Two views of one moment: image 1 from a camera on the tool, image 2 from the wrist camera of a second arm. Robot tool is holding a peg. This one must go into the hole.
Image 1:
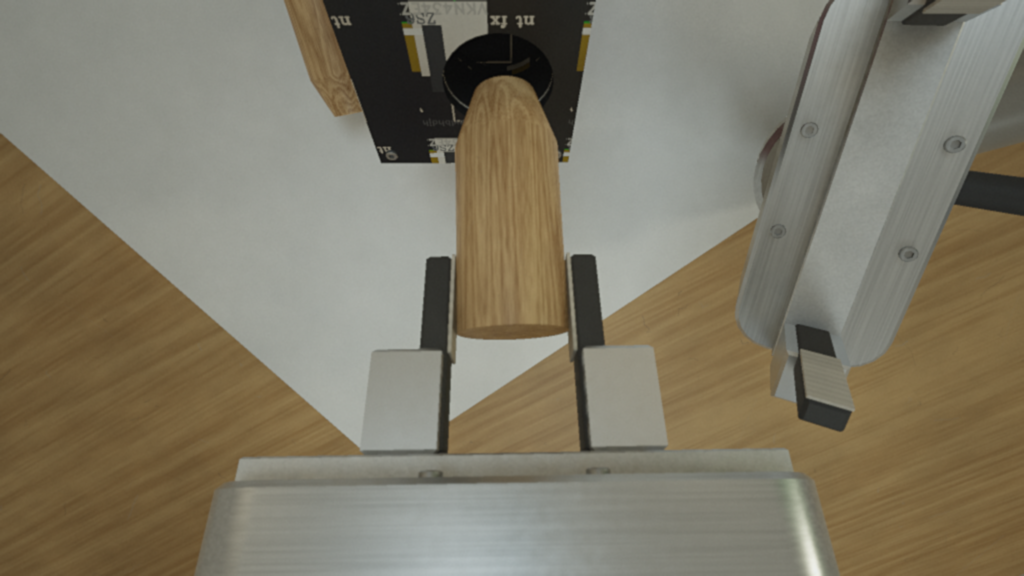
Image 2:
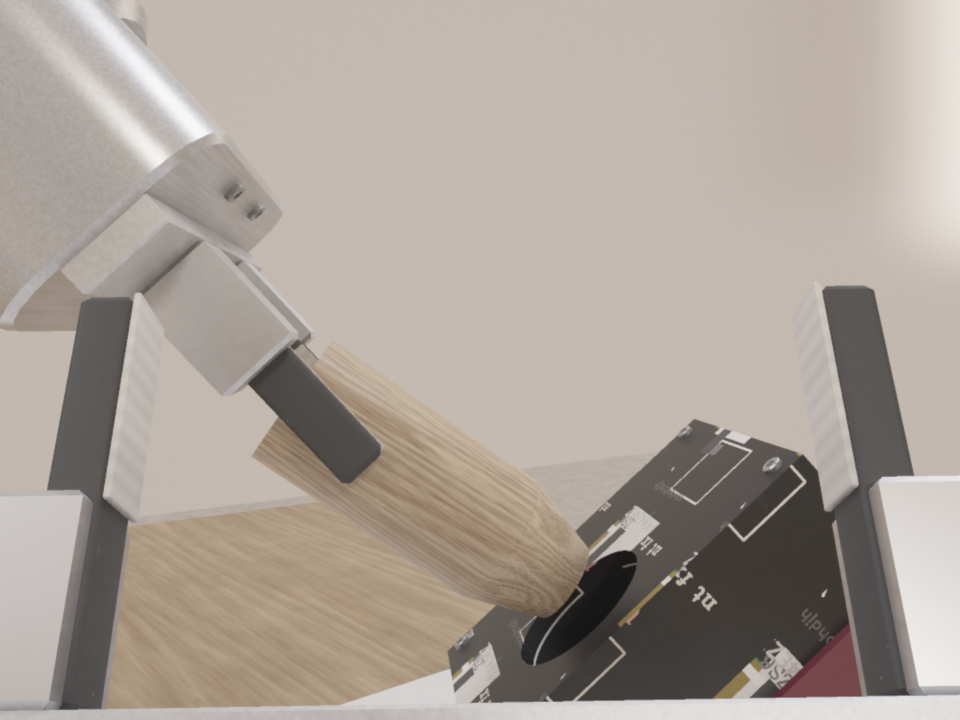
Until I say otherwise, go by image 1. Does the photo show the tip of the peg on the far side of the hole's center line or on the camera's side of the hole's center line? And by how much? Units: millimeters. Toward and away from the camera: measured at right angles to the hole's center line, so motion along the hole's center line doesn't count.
Camera's side, 1.6 mm

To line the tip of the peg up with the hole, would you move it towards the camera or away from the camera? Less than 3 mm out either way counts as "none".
none

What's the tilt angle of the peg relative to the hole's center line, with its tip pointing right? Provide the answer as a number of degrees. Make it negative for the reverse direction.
-1

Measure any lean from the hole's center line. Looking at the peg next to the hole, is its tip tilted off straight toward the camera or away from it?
Its tip is tilted off toward the camera.
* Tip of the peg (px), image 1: (504, 96)
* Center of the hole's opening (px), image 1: (498, 83)
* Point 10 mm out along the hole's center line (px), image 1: (498, 106)
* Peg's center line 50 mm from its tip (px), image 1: (509, 246)
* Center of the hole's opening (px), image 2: (578, 605)
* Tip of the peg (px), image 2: (563, 581)
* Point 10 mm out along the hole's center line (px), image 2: (549, 575)
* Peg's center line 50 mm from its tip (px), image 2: (386, 461)
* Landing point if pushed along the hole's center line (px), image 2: (584, 603)
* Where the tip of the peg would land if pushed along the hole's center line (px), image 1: (504, 80)

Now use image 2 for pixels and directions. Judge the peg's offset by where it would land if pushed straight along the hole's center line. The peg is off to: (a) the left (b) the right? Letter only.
b
